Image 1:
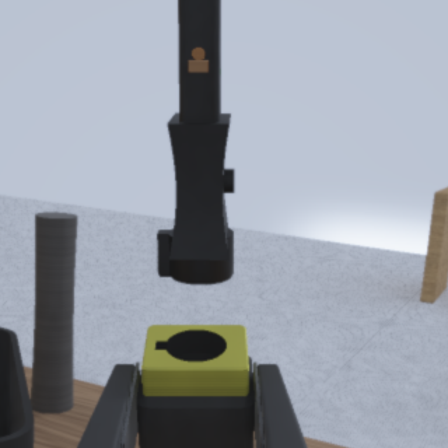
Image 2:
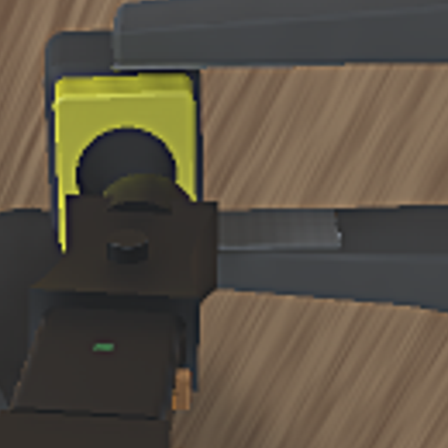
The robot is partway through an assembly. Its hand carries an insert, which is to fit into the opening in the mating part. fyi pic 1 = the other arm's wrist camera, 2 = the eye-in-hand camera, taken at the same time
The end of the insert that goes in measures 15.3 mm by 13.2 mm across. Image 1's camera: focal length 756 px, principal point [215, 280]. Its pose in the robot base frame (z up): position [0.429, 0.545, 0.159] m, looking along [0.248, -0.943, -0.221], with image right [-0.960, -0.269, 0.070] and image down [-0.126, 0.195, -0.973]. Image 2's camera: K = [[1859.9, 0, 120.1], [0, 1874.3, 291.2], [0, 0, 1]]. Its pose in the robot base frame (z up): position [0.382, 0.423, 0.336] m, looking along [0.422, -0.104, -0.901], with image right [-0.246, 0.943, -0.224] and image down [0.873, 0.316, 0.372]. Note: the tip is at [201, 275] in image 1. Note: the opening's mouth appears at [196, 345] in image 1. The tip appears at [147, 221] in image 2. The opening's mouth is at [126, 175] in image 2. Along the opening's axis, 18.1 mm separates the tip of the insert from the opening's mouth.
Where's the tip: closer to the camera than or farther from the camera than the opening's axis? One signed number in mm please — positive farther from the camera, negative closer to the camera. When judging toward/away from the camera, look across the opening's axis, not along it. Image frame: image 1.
-2
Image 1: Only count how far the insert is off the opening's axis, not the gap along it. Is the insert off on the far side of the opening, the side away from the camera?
No
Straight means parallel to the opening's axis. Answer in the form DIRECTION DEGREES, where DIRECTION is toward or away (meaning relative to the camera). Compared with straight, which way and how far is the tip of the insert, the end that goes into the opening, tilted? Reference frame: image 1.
toward 8
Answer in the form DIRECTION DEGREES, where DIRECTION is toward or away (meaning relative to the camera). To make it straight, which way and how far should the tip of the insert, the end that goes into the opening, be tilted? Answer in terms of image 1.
away 8
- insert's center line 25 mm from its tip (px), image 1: [201, 152]
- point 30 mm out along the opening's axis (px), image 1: [194, 217]
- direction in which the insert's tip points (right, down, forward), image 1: [0.00, 0.95, 0.31]
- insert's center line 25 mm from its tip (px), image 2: [121, 312]
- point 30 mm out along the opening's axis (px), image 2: [132, 273]
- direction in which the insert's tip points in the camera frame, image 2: [0.13, -0.44, 0.89]
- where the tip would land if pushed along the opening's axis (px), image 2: [142, 165]
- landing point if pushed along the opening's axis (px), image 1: [202, 350]
